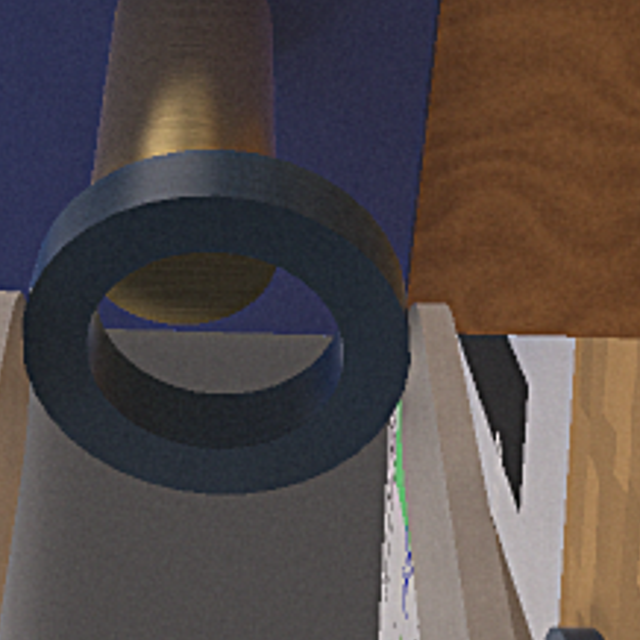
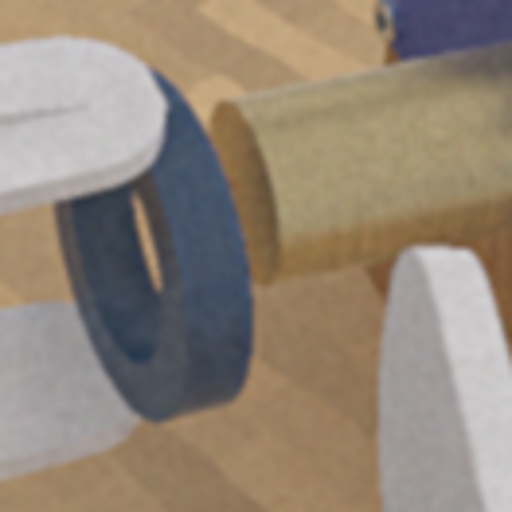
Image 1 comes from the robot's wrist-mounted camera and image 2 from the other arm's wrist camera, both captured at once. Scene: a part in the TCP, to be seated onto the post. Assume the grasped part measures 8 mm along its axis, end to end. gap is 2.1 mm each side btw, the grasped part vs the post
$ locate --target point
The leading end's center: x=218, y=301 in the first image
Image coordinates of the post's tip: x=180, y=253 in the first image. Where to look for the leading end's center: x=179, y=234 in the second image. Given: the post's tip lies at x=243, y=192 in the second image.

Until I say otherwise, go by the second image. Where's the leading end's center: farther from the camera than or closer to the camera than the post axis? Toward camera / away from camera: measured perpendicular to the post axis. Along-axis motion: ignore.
Farther
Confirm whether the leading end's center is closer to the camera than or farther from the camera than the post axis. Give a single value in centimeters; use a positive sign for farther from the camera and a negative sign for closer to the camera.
0.29
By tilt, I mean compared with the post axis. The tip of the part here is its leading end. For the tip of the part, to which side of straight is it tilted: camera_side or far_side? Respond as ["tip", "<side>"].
["tip", "far_side"]
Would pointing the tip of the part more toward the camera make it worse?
No
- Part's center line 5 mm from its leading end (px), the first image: x=215, y=334
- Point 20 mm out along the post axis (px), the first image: x=172, y=395
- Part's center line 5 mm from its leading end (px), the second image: x=137, y=244
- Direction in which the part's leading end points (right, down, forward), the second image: [0.95, -0.17, 0.27]
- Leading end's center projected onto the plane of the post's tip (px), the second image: x=241, y=220
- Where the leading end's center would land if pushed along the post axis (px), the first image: x=219, y=252
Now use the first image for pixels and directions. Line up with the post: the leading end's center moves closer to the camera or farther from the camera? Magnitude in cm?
Farther, 0.03 cm
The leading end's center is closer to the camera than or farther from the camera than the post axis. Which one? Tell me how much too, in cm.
Closer, 0.03 cm
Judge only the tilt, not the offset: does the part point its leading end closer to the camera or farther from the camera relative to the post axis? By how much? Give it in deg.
Farther, 3.2°
